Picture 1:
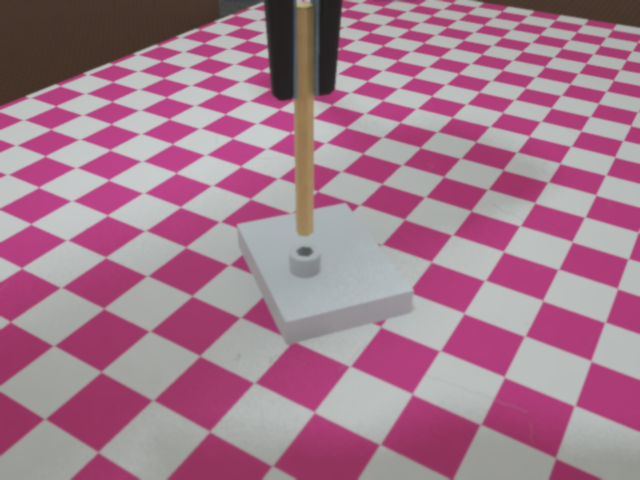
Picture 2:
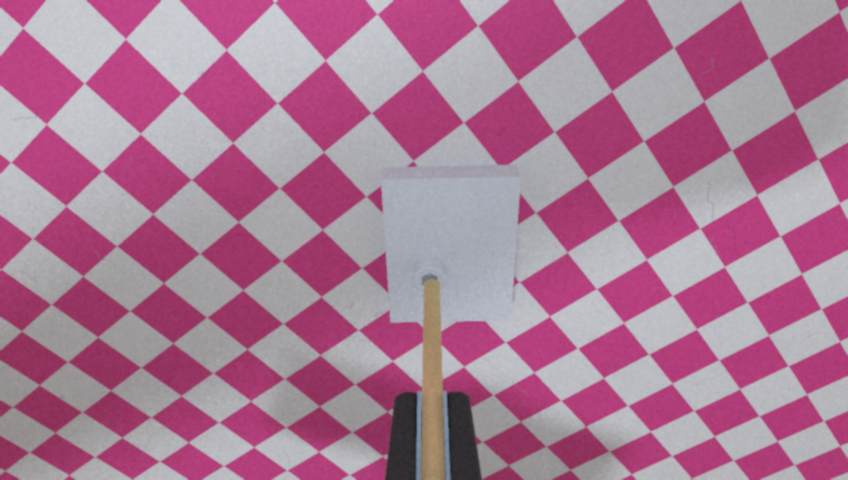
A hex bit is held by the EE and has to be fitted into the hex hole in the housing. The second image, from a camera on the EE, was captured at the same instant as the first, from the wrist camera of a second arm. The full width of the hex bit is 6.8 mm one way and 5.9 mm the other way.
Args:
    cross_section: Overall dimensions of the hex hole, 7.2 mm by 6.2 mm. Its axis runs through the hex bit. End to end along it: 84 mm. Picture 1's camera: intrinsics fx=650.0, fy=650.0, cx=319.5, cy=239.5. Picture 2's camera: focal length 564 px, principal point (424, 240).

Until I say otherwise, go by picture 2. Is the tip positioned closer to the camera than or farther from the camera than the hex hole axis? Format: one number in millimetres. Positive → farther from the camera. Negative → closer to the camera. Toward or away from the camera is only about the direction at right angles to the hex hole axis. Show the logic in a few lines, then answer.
Picture 2: tip at (431, 285), hex hole at (429, 280)
Picture 1: tip at (304, 232), hex hole at (304, 251)
Let g be the gap along the axis, d the offset away from picture 2's camera, and s the offset to the right in picture 2
s ≈ 0.9 mm
In picture 2 it looks 1.7 mm out along the axis: 0.57 g + 0.82 d = 1.7
In picture 1 it looks 7.3 mm out along the axis: 0.81 g - 0.56 d + 0.2 s = 7.3
Solving: g = 6.9 mm, d = -2.7 mm
=> -2.7
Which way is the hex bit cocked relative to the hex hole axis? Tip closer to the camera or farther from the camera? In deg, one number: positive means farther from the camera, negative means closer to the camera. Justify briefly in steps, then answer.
If it were straight, the hex bit would be seen about 35° from end-on
It's seen about 35° from end-on
Its back end leans 35 - 35 = 0°
=> 0
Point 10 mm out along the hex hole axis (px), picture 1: (304, 229)
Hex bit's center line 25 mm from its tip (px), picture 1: (304, 175)
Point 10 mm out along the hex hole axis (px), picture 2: (429, 296)
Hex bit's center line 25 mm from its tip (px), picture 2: (432, 328)
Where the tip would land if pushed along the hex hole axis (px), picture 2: (431, 274)
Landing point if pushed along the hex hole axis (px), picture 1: (304, 247)
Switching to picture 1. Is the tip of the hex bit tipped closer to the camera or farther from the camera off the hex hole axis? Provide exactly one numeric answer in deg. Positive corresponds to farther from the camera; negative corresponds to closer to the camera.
0
